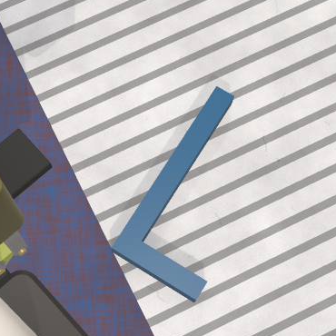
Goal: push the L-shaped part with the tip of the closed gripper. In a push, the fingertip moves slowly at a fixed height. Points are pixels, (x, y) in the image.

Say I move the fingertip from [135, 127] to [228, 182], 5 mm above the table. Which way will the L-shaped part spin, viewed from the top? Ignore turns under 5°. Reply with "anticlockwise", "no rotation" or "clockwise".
clockwise
